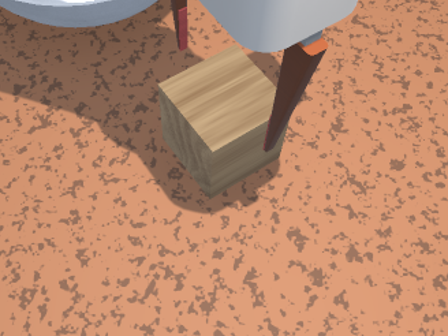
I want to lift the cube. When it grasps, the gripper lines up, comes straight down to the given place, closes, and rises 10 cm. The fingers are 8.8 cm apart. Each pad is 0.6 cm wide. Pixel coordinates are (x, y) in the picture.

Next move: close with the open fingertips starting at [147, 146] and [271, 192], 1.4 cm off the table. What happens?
It slips out as the fingers close.
